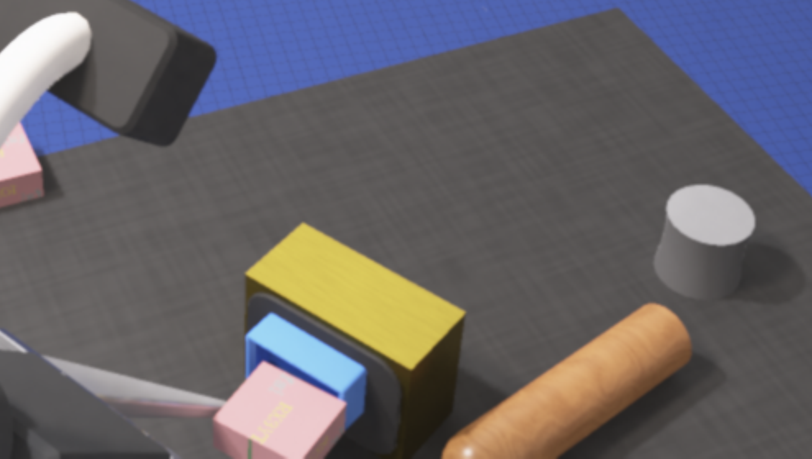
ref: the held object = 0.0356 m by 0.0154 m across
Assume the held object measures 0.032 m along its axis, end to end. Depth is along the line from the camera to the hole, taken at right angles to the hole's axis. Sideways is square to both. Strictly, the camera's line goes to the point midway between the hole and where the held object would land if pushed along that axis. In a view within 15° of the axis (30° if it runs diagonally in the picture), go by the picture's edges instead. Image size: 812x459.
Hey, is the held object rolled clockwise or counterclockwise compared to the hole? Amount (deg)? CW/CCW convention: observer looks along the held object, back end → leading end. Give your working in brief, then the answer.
Across its leading end, its midline runs from (262, 375) to (345, 417)
Matched to the hole, that would run from (262, 375) to (345, 417)
So it's rolled about 0°
Answer: 0°

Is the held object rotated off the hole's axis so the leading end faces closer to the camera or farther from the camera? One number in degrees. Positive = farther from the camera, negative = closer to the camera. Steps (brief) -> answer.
If it were straight, the held object would be seen about 58° from end-on
It's seen about 56° from end-on
Its back end leans 58 - 56 = 2° closer to the camera, so its leading end points farther from the camera
Answer: 2

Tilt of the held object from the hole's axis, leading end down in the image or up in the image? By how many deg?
5° up

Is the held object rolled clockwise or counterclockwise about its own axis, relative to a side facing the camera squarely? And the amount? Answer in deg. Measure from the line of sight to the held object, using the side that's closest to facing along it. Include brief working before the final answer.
Across its leading end, its midline runs from (262, 375) to (345, 417)
Square to the camera, that would run from (266, 364) to (340, 428)
So it's rolled about 24° counterclockwise
Answer: 24° counterclockwise

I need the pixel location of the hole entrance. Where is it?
(292, 385)

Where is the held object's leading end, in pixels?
(303, 396)

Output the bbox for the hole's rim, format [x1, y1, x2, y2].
[252, 344, 335, 426]

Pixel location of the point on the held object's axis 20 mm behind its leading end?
(273, 432)

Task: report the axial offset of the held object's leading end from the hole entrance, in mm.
1.8

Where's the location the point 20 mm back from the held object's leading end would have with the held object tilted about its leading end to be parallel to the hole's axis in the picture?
(269, 430)

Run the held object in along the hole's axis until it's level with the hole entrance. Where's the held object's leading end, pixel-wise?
(306, 393)
